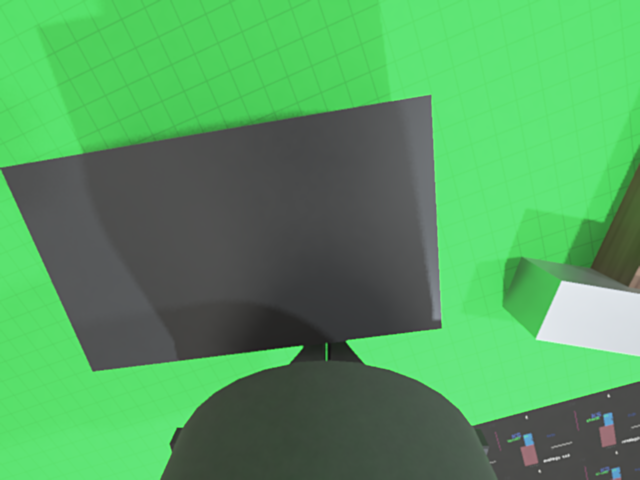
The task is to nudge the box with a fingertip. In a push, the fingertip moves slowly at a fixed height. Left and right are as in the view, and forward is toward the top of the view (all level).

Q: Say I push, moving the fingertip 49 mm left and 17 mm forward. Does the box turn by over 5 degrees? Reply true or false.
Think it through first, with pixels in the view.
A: The push goes from (326, 341) to (210, 306).
In the view, it goes mostly left.
The center of mass is at (254, 230).
The push's line passes below the center of mass.
Pushing left, below the center of mass, turns it clockwise.
Answer: true

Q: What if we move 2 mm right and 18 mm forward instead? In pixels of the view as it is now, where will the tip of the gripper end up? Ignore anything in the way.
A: (332, 305)
